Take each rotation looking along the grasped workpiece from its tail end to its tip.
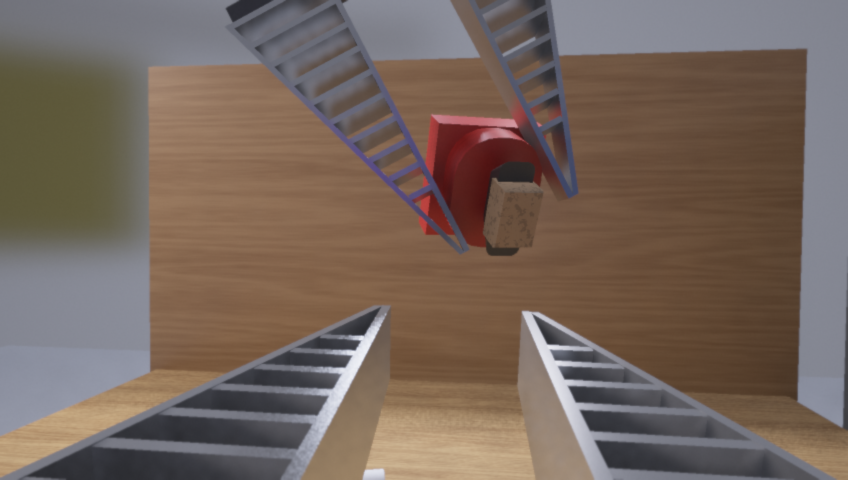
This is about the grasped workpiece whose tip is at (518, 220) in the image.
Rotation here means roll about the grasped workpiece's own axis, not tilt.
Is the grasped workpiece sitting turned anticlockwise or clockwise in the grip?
Anticlockwise
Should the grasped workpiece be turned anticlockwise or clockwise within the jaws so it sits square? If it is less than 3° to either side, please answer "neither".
Clockwise
